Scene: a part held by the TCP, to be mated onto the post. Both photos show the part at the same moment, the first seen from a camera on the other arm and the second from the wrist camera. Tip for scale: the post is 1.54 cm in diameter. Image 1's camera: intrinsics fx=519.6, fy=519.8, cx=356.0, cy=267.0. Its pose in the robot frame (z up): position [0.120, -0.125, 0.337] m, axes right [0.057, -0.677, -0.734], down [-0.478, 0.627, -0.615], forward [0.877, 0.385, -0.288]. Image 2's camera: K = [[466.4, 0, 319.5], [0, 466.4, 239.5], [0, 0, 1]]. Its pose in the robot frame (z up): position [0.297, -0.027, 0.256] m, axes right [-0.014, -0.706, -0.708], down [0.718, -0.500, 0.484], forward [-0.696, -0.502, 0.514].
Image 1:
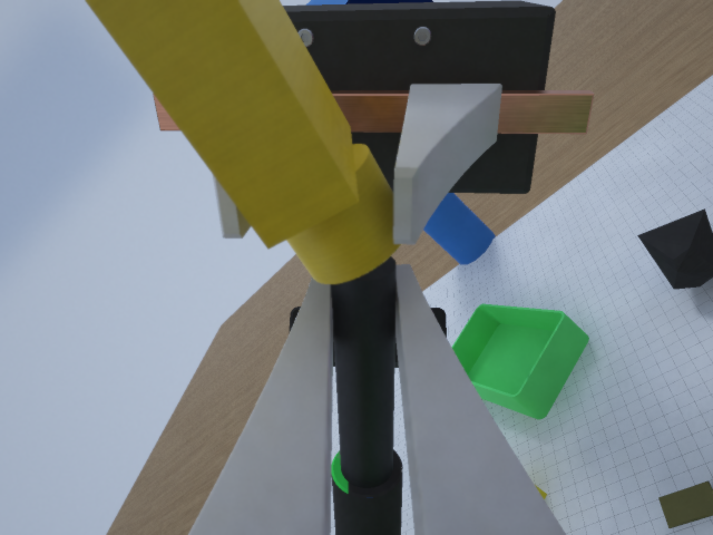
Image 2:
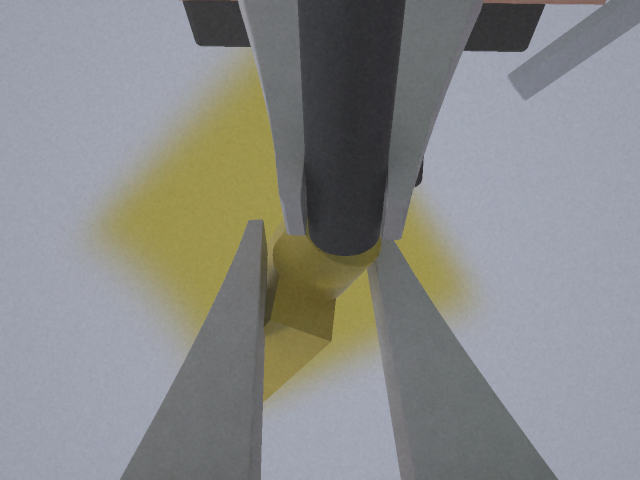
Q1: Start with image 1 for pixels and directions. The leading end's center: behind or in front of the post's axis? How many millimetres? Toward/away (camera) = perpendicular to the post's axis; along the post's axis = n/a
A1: in front, 10.6 mm

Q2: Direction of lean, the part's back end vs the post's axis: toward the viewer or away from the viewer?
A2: toward

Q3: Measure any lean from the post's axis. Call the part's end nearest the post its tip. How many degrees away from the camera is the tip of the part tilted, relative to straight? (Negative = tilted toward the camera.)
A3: 3°

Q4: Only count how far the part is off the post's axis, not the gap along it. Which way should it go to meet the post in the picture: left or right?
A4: Right

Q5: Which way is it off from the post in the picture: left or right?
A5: Left

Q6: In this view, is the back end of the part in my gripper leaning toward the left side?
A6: Yes

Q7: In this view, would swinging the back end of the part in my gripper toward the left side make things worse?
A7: Yes
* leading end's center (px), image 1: (359, 247)
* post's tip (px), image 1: (363, 264)
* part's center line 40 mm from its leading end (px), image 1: (246, 67)
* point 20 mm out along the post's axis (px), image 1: (361, 181)
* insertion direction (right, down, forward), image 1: [0.02, 0.88, 0.48]
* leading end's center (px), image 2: (342, 226)
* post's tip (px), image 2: (344, 229)
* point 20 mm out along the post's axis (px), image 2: (342, 287)
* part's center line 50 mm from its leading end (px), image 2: (267, 318)
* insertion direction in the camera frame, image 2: [-0.02, -0.70, -0.72]
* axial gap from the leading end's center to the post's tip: 9.6 mm
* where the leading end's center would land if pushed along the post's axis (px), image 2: (343, 196)
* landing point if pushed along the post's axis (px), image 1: (360, 287)

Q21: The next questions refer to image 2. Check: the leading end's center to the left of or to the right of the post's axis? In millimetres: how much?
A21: left, 0.5 mm

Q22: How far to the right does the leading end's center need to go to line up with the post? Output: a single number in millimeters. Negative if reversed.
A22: +0.5

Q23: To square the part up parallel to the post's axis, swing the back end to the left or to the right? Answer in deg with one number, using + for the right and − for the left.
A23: +27

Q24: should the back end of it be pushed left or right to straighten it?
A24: right
